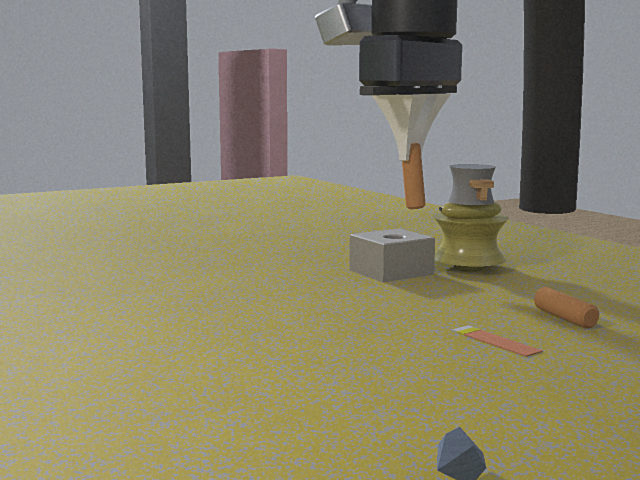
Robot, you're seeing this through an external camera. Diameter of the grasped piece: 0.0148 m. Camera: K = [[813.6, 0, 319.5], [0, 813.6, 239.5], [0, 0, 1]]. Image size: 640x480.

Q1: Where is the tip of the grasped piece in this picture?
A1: [416, 208]

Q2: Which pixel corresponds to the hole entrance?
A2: [394, 236]

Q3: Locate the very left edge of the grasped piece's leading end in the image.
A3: [408, 208]

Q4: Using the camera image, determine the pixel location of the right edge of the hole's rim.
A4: [405, 236]

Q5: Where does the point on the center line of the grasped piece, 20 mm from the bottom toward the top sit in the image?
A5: [413, 181]

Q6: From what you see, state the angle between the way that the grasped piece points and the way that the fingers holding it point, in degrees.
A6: 6.7

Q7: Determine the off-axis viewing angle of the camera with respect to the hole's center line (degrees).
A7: 79.0

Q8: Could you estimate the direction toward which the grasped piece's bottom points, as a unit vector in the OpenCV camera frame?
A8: [0.11, 0.98, 0.15]

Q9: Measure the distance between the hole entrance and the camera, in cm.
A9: 62.0 cm

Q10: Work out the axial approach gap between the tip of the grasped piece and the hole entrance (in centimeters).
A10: 2.24

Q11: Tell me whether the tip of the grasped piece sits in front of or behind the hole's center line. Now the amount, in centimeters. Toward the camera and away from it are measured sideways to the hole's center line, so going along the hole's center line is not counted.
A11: Unclear from this view: probably between 1.30 cm in front and 0.40 cm behind. I'd look again from closer, or from another side.

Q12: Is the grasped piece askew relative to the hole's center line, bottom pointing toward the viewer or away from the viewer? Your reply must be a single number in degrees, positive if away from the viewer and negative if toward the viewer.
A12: -1.6
